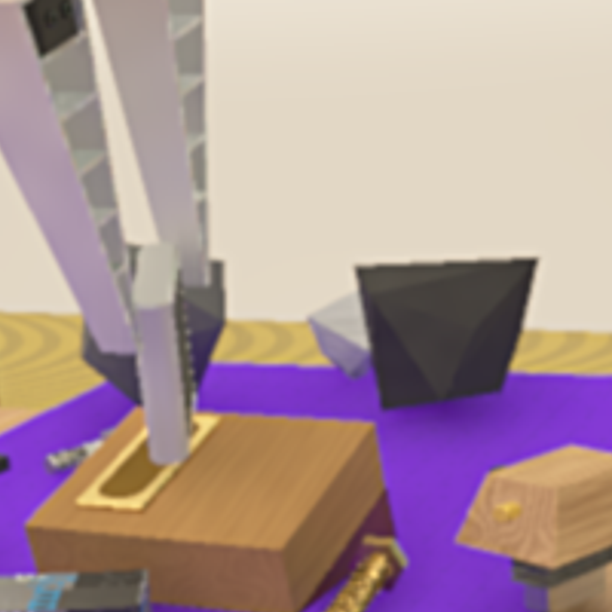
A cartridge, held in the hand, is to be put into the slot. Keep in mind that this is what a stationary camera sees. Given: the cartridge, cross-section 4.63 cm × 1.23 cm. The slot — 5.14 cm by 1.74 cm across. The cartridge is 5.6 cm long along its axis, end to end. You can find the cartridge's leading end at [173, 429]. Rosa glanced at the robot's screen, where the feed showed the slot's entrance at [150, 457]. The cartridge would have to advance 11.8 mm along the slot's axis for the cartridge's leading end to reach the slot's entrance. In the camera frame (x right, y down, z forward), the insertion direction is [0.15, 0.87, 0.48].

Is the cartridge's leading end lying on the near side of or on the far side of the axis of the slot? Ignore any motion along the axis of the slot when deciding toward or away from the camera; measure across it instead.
Near side
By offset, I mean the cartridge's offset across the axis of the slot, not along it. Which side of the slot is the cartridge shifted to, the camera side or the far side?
The camera side, 6.7 mm.
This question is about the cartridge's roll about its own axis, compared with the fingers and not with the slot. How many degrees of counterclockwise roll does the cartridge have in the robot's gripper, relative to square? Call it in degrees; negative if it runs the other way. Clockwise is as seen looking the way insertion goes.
23.4
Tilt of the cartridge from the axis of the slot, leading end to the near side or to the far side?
Far side
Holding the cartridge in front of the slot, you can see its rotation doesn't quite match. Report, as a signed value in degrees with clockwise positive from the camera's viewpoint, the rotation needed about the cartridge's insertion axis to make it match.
+23.4 degrees
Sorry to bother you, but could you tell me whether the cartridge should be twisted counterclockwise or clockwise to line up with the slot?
Clockwise
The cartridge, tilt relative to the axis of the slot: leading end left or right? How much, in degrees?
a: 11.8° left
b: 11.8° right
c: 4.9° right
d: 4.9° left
d
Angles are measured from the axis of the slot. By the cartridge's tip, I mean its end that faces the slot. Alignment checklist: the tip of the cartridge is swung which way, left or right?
left
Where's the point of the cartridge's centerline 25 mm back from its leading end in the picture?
[165, 361]
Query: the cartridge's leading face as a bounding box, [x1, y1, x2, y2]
[154, 395, 192, 465]
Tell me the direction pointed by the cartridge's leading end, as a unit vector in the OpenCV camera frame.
[0.06, 0.86, 0.51]
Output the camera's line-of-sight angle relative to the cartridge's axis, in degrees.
60.2
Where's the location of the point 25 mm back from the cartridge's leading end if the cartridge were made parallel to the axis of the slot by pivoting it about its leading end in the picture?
[158, 360]
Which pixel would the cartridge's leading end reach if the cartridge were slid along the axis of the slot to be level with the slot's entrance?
[180, 460]
